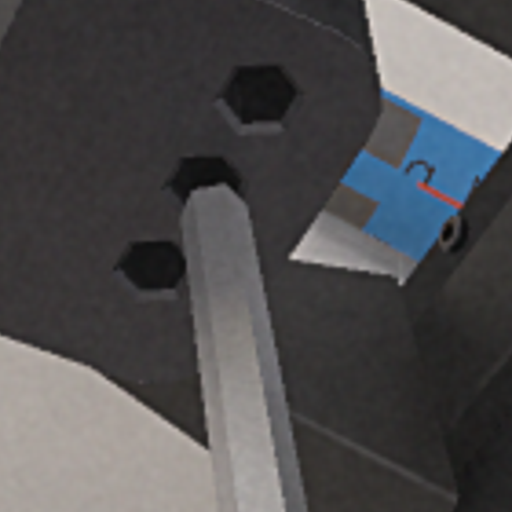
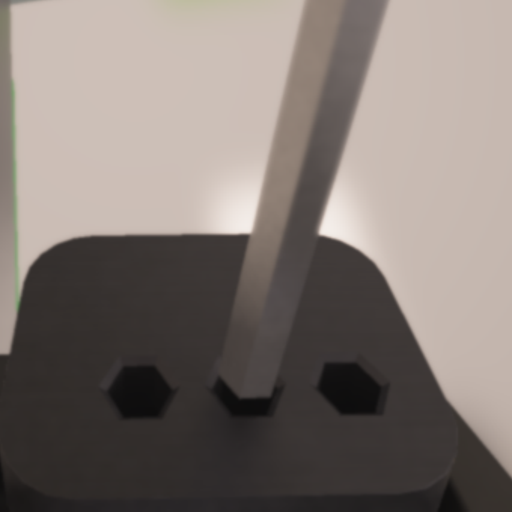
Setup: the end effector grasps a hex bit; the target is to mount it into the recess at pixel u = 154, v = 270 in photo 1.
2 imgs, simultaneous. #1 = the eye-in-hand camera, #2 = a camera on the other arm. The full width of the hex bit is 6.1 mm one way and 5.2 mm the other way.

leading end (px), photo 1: x=213, y=209
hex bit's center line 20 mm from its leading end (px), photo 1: x=236, y=348
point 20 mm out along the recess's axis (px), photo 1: x=149, y=423
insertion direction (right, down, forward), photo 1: [-0.02, -0.53, 0.85]
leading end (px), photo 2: x=247, y=374
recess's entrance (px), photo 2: x=139, y=385
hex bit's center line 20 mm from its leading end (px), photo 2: x=288, y=220
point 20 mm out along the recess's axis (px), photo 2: x=139, y=231
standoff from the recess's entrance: 2.5 mm
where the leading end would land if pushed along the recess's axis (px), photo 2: x=245, y=391
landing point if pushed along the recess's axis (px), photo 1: x=212, y=192

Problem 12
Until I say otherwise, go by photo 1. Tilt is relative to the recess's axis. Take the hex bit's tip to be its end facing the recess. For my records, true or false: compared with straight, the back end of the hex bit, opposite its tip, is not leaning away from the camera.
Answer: True

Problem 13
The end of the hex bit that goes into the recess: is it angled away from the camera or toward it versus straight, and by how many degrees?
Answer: Away from the camera, 3.8°

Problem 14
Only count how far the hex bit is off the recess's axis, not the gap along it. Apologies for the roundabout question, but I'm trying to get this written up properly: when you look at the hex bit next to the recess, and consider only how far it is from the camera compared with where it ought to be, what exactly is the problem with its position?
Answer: It's too close to the camera

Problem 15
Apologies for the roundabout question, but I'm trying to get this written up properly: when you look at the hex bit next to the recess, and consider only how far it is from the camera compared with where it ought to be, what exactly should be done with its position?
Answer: Move it farther from the camera

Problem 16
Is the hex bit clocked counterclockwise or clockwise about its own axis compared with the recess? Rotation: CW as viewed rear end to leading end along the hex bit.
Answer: counterclockwise

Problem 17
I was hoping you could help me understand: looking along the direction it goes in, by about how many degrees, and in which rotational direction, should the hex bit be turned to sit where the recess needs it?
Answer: 5.5° clockwise

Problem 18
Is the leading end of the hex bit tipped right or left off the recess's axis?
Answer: left

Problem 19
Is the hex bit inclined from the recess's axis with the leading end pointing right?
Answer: no

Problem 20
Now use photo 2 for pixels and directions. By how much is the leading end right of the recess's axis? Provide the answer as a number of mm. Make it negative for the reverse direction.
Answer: 10.6

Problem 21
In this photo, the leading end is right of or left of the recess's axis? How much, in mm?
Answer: right, 10.6 mm
